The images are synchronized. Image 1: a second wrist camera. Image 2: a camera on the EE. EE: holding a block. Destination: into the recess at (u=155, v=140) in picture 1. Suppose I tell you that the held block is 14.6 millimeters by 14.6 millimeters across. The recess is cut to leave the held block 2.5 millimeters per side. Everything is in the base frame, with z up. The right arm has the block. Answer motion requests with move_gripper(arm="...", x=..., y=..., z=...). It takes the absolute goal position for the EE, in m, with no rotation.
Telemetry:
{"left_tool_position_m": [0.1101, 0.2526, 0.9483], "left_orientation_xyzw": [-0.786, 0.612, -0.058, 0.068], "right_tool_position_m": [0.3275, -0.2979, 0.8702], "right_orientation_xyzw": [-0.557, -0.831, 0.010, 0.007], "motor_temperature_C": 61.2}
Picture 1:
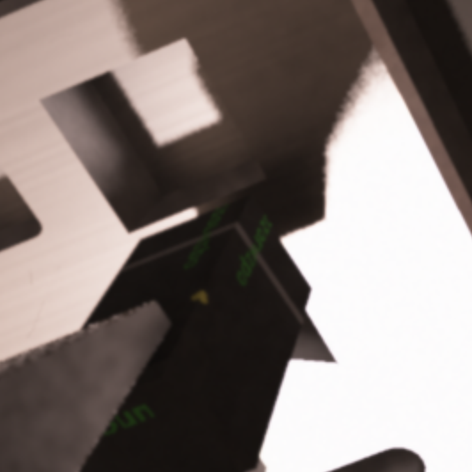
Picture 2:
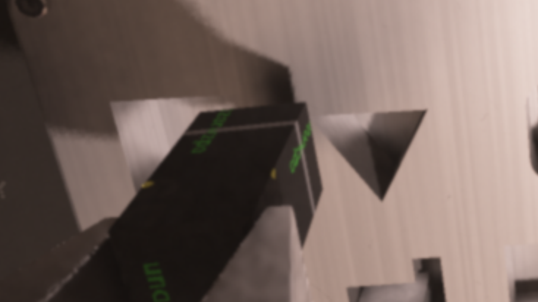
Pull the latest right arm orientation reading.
[-0.557, -0.831, 0.010, 0.007]
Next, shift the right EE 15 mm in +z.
move_gripper(arm="right", x=0.3275, y=-0.2979, z=0.8852)
